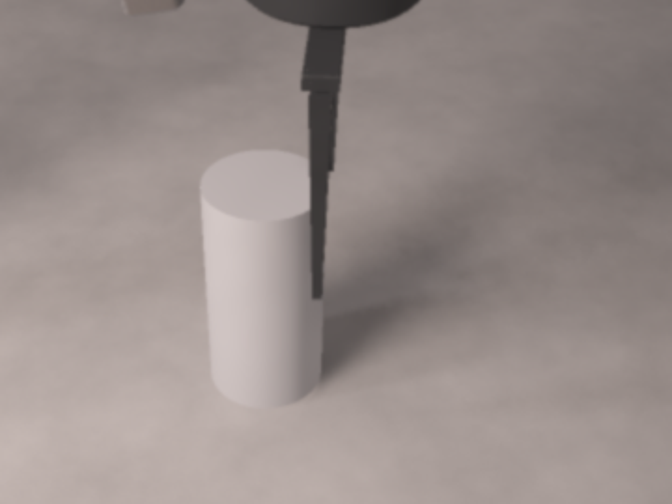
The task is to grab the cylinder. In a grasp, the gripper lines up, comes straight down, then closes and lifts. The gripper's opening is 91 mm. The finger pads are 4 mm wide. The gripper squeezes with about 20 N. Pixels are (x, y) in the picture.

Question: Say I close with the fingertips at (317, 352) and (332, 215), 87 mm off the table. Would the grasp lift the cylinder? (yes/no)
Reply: no
